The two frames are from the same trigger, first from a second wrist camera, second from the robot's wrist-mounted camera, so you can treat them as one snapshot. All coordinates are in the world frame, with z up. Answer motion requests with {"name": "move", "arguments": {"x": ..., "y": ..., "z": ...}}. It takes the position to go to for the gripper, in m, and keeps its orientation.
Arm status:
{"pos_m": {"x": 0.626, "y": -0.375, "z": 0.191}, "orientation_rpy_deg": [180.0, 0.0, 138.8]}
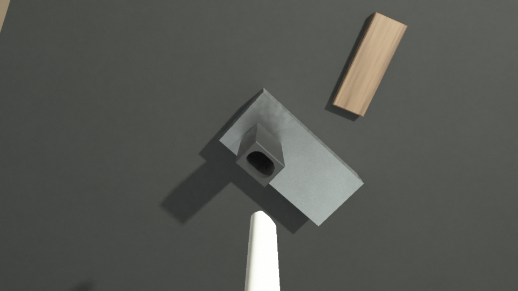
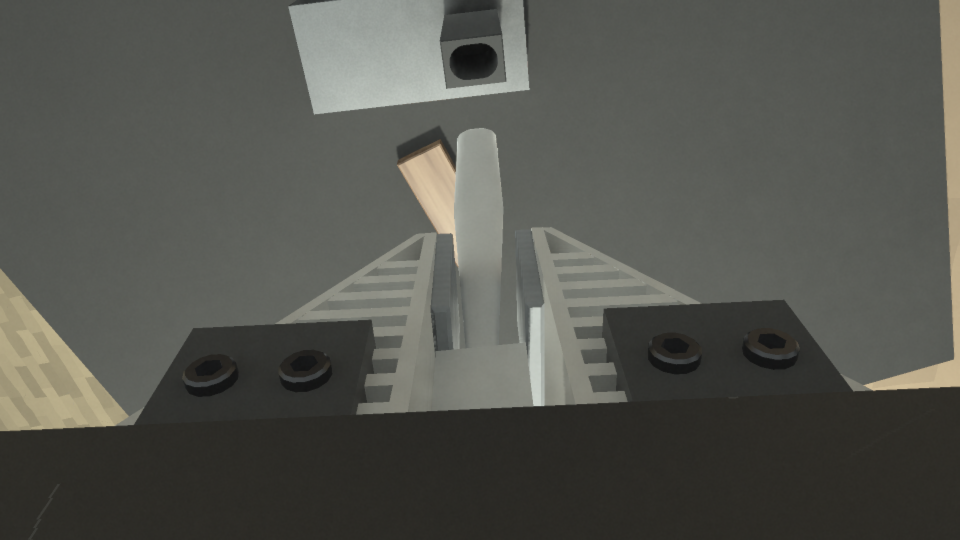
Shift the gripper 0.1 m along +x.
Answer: {"name": "move", "arguments": {"x": 0.726, "y": -0.375, "z": 0.191}}
